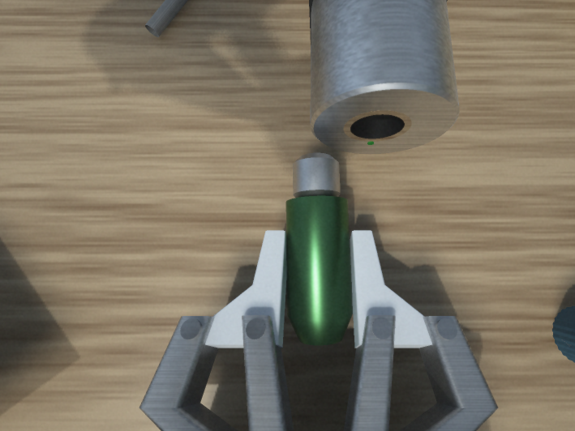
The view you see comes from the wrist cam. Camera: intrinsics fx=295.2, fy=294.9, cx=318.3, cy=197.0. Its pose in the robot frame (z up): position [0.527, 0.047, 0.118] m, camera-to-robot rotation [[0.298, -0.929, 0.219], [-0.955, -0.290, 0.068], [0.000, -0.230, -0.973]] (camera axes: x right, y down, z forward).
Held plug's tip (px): [315, 158]
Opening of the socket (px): [376, 127]
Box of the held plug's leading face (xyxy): [299, 152, 331, 162]
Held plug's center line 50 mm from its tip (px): [320, 325]
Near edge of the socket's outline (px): [379, 114]
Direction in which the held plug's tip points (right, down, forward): [-0.03, -0.98, 0.18]
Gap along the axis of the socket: 4 mm
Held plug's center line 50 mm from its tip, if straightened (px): [315, 327]
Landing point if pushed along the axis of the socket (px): [315, 145]
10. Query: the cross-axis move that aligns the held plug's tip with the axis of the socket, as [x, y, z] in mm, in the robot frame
[5.1, -16.4, 12.3]
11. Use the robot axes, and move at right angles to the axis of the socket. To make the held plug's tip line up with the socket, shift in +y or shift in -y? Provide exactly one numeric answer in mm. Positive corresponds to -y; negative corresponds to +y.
16
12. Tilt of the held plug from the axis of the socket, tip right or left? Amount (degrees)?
Left, 1 degree
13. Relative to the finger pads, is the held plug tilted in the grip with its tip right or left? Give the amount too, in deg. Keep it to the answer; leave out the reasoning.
Left, 2 degrees
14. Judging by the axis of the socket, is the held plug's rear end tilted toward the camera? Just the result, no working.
No
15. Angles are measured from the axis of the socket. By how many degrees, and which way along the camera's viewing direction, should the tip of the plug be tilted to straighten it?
3° away from the camera
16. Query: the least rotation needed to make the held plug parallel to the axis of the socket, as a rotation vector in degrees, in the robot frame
[-1, 3, -2]
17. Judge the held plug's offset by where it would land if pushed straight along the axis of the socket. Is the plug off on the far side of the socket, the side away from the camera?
Yes
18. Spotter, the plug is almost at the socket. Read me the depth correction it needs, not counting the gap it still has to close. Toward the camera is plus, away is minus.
+11 mm
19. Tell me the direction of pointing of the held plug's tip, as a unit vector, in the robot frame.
[0.94, 0.32, 0.05]
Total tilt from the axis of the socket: 3 degrees
